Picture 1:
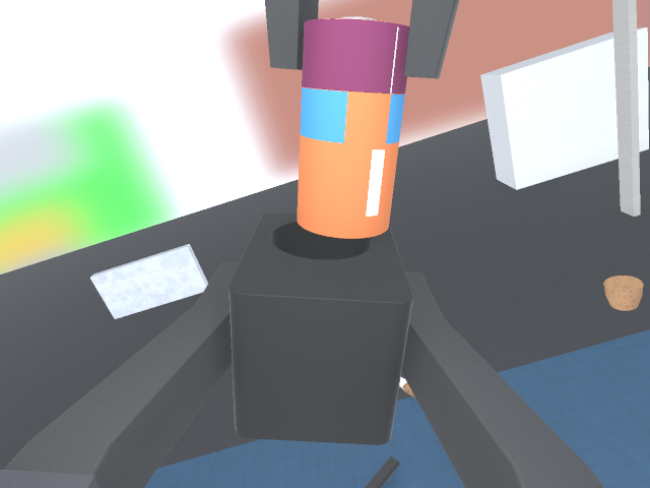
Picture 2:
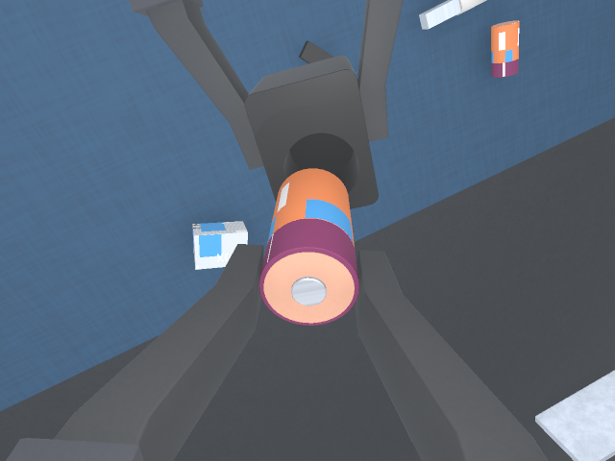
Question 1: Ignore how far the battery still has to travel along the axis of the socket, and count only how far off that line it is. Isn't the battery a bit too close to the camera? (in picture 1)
No

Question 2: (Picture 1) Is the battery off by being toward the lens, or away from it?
Away from the lens, 10.9 mm.

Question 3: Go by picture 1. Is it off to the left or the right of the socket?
right

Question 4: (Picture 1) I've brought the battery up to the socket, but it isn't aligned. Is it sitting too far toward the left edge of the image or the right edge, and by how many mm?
The right edge, 5.4 mm

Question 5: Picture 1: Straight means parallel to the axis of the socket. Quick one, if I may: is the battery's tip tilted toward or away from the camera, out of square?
Toward

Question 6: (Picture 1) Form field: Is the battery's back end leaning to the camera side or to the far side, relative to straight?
The back end leans 2° to the far side.
